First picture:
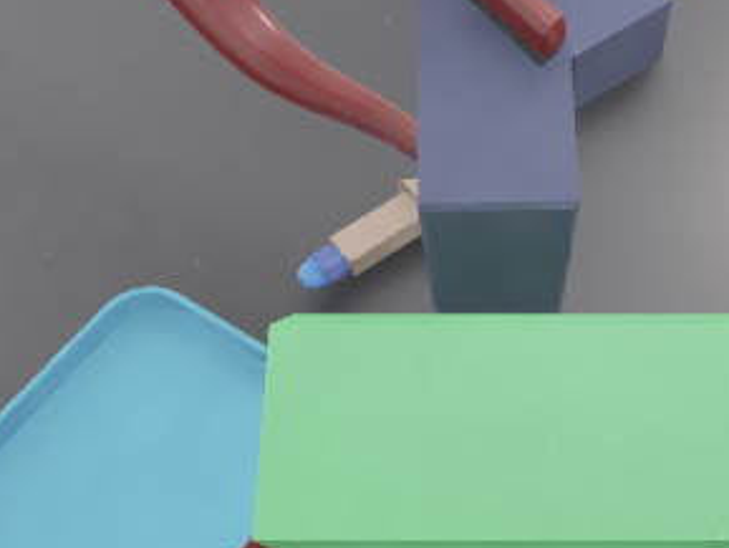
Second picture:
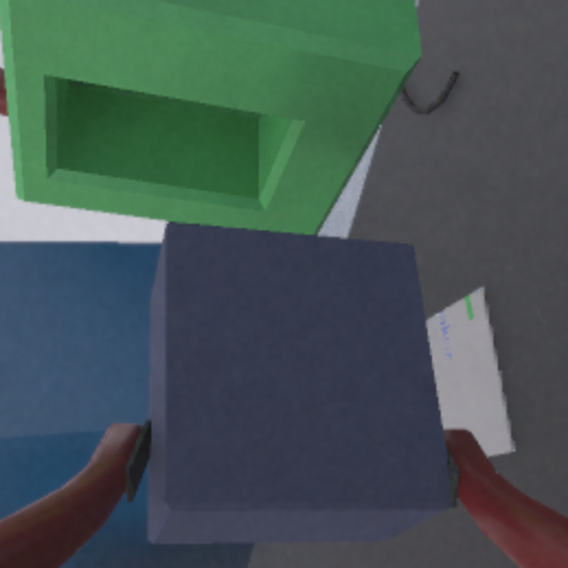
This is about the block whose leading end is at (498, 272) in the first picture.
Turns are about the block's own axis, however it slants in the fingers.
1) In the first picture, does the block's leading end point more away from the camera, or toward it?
toward
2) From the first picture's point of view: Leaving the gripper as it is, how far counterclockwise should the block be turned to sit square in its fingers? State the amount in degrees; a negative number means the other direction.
-13.5
